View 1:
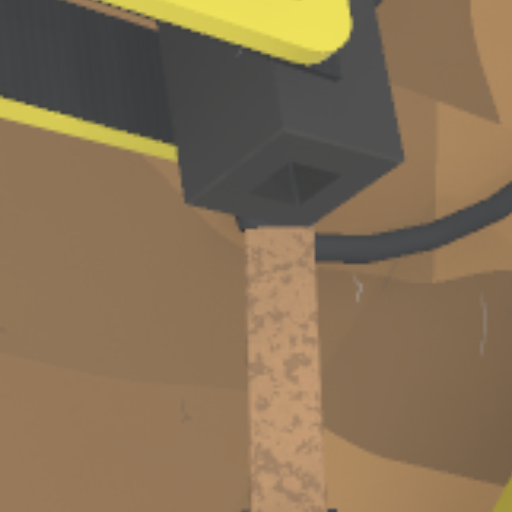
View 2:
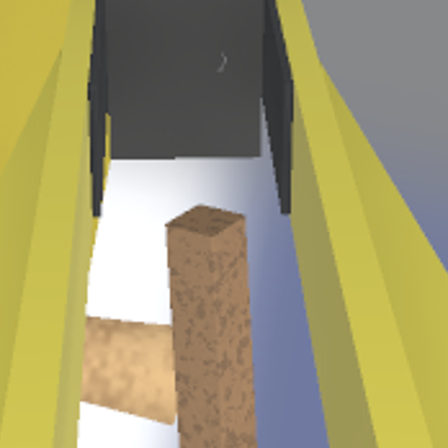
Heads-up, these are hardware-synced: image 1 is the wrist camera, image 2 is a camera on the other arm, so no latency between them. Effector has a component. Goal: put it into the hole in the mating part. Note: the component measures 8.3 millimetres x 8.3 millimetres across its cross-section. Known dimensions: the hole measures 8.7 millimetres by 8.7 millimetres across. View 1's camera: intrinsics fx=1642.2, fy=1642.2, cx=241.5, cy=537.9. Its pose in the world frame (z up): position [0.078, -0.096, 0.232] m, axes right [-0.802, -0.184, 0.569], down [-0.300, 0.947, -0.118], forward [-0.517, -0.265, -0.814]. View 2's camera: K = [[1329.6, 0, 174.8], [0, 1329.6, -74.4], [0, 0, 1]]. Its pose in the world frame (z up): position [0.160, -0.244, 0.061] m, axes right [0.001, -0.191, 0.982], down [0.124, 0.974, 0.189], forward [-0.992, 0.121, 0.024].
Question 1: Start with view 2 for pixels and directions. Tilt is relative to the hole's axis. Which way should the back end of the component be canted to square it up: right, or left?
It should be canted left.
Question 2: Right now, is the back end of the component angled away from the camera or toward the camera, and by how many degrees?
Toward the camera, 11.6 degrees
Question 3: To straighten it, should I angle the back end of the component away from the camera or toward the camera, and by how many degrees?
Away from the camera, 11.6 degrees
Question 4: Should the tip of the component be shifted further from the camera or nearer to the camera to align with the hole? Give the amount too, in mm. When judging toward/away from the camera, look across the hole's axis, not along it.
Further, 7 mm
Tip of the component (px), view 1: (279, 248)
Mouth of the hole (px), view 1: (294, 184)
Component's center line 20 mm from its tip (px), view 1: (283, 391)
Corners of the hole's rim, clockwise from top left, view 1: (247, 193), (290, 161), (342, 175), (299, 206)
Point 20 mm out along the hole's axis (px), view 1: (320, 329)
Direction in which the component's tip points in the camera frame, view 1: [-0.02, -0.91, 0.42]
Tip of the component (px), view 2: (205, 220)
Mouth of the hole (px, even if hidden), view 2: (183, 121)
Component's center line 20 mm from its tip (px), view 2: (212, 352)
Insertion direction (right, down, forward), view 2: [-0.01, -0.92, -0.38]
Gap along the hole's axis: 12 mm
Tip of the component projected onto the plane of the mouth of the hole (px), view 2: (205, 148)
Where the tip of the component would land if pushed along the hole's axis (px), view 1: (264, 163)
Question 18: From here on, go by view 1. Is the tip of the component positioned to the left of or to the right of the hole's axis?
Left
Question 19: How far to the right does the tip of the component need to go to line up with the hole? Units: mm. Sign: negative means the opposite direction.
3
